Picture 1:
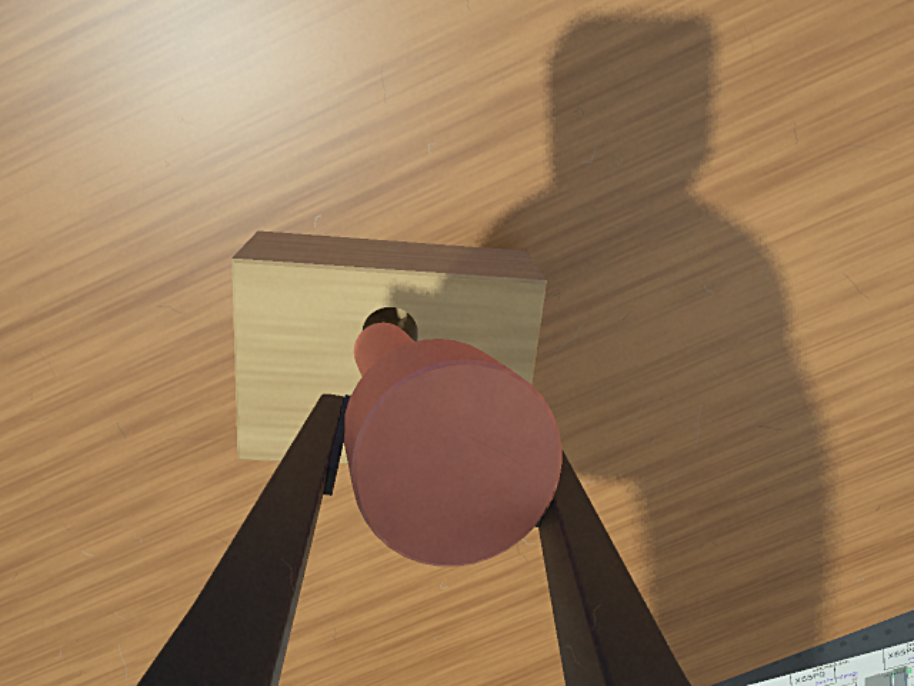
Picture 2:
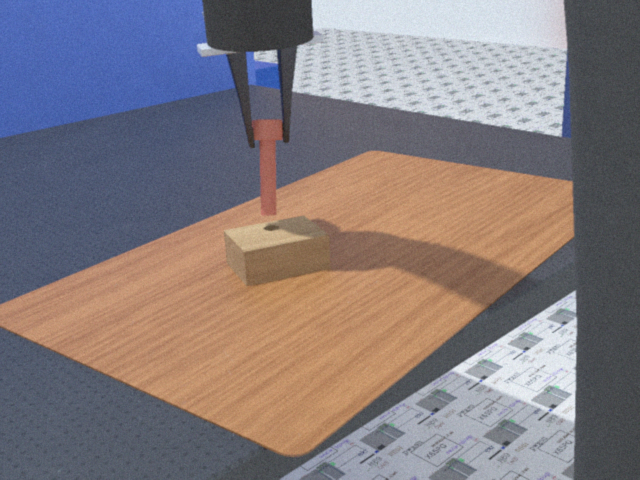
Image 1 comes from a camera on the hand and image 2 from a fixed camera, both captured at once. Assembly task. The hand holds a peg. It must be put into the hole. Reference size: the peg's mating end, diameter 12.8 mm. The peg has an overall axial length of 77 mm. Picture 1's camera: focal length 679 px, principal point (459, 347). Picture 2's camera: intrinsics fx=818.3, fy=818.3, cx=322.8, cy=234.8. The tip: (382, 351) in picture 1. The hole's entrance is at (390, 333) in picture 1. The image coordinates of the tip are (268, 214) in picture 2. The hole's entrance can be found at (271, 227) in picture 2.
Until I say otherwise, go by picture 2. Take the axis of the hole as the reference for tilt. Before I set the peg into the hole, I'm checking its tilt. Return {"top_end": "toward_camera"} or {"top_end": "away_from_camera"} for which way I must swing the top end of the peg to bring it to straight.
{"top_end": "toward_camera"}

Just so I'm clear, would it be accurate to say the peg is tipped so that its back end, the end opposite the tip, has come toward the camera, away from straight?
No

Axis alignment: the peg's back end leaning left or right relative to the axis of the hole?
Right

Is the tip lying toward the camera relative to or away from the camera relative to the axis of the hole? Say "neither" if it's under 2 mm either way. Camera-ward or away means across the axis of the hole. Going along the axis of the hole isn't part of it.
neither

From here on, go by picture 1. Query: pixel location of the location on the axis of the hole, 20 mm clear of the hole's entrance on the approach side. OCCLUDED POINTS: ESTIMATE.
(388, 367)

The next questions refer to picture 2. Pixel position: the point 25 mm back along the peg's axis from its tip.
(268, 184)

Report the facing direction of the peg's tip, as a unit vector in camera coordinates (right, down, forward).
[0.01, 0.99, 0.12]

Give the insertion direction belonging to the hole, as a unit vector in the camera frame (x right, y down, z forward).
[0.04, 0.93, 0.36]

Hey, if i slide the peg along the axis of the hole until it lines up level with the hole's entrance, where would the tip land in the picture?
(269, 228)

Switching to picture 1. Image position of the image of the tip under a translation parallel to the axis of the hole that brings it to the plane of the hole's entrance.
(384, 332)
